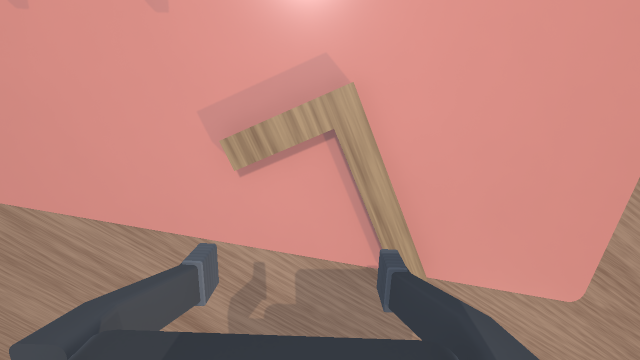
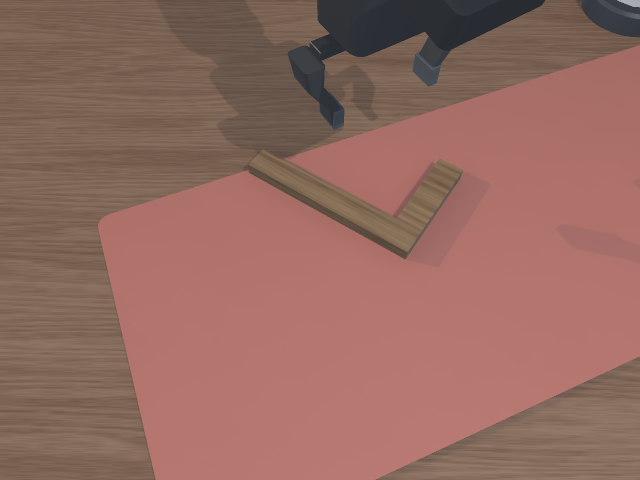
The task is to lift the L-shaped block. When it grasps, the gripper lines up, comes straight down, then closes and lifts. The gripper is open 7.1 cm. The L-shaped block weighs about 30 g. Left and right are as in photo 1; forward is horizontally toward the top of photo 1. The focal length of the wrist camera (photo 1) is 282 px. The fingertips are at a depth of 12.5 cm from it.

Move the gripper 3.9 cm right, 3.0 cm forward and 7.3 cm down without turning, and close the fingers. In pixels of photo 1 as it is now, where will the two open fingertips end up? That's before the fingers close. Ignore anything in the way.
(312, 166) and (418, 169)

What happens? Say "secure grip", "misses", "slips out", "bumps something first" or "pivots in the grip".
secure grip

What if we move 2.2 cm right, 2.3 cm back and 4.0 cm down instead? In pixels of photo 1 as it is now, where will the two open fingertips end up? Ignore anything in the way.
(282, 263) and (401, 267)

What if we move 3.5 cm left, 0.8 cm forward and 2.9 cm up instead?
(82, 287) and (291, 294)

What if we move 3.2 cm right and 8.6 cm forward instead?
(284, 56) and (477, 61)

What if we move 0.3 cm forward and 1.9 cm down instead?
(231, 239) and (371, 243)

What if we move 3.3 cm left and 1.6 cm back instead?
(149, 294) and (303, 299)

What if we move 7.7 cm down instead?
(257, 206) and (357, 209)

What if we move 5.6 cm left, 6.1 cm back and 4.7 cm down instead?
(167, 308) and (275, 311)
